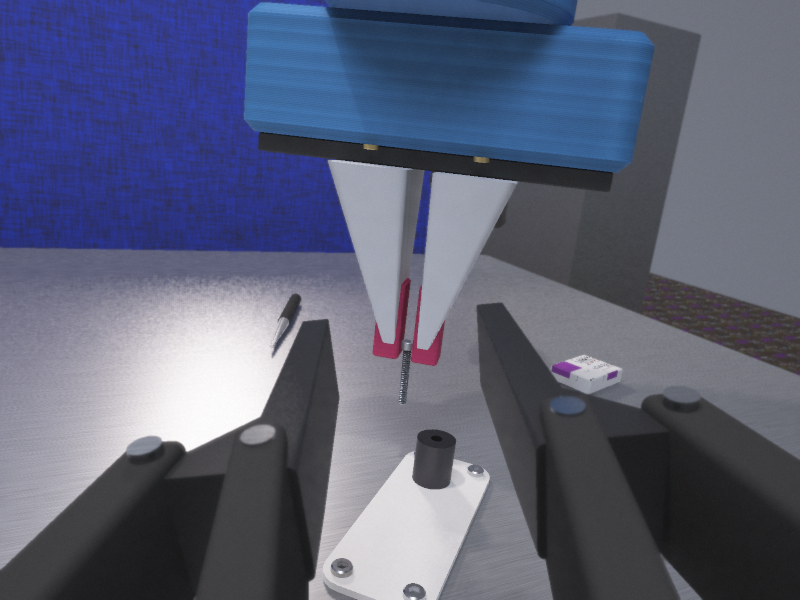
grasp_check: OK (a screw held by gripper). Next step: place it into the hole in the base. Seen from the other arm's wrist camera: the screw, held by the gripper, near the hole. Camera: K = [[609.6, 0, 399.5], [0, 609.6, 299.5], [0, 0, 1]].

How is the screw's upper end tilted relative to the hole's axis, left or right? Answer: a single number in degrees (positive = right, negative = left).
-1
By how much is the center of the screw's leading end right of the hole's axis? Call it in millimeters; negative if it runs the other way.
-13.4
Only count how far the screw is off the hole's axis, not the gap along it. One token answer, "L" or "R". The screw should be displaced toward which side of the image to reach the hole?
R
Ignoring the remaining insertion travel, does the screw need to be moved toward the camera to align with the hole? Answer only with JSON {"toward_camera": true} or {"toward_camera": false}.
{"toward_camera": true}
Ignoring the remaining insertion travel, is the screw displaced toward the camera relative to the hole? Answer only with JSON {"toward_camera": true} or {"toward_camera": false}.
{"toward_camera": false}
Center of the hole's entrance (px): [436, 438]
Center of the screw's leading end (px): [402, 403]
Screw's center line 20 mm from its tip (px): [407, 350]
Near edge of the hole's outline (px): [436, 441]
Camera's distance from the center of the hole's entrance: 21.2 cm
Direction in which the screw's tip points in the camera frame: [-0.09, 0.96, 0.25]
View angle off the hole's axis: 63°
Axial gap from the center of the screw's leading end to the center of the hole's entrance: 6.3 mm
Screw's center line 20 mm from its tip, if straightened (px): [408, 350]
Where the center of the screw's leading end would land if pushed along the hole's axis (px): [400, 419]
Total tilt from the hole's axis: 1°
